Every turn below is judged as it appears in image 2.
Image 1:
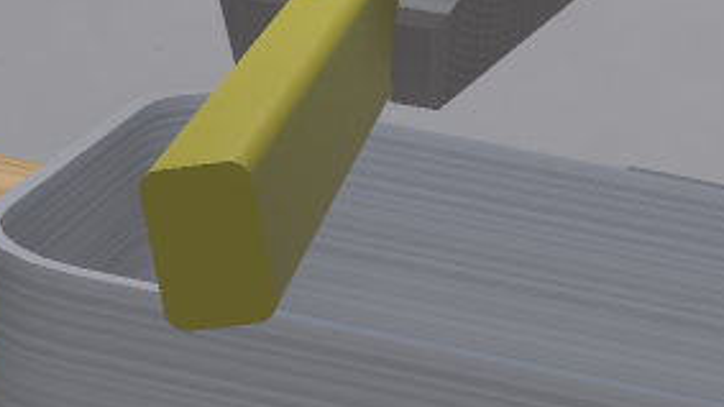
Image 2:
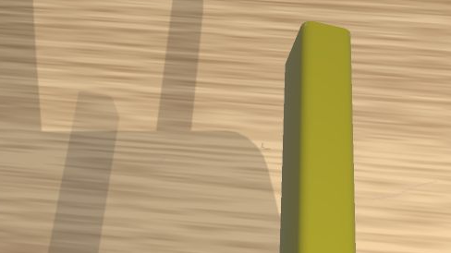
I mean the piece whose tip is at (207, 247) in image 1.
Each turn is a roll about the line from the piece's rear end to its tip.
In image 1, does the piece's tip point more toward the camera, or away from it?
toward
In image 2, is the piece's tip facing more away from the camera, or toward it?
away
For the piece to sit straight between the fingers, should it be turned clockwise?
no
